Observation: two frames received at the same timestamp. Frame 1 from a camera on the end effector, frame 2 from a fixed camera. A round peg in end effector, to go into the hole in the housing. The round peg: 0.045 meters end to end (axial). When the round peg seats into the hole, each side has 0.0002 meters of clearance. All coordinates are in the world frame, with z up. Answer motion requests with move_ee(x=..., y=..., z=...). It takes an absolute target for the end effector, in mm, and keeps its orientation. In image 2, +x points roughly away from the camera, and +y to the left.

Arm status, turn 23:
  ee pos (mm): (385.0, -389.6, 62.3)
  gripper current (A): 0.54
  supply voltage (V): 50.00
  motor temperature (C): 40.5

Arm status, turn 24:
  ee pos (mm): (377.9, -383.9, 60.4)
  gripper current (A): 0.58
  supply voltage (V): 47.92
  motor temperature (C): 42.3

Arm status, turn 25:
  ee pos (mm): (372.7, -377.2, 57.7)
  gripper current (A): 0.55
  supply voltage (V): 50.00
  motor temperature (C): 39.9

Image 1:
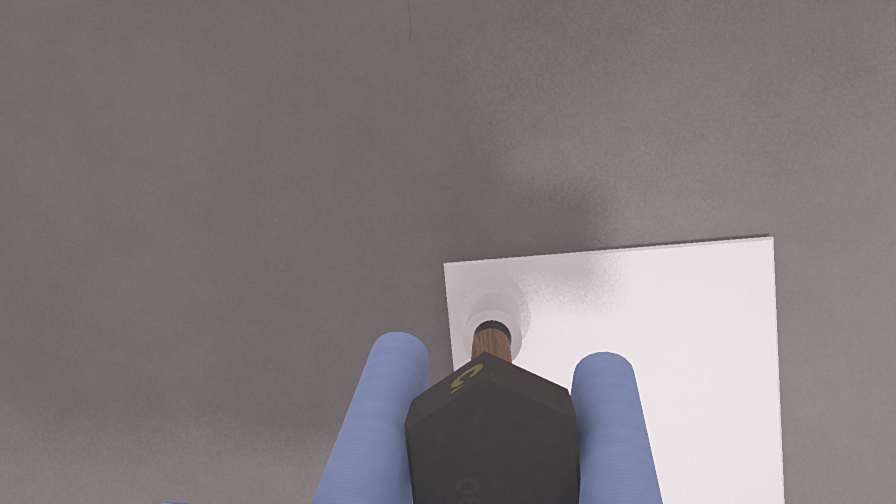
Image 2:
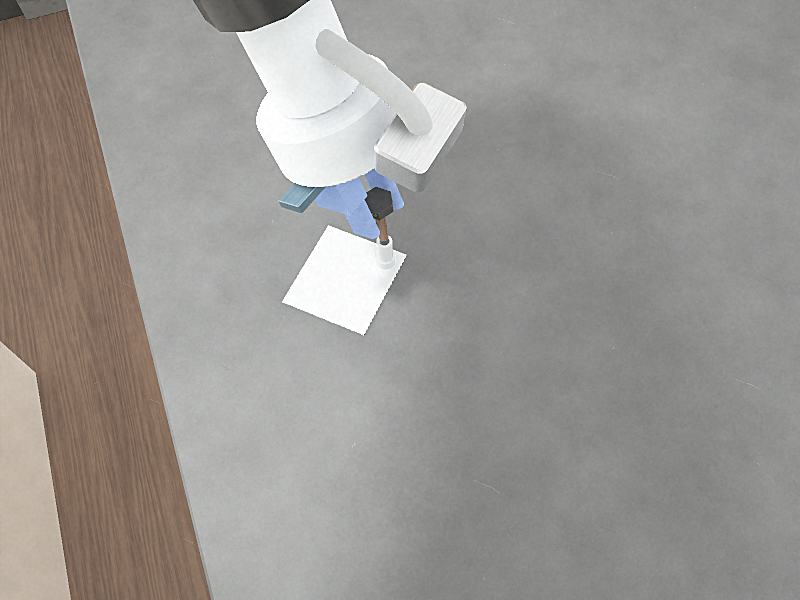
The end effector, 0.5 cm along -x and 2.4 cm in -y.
move_ee(x=367.7, y=-401.2, z=57.7)
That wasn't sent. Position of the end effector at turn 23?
(385.0, -389.6, 62.3)
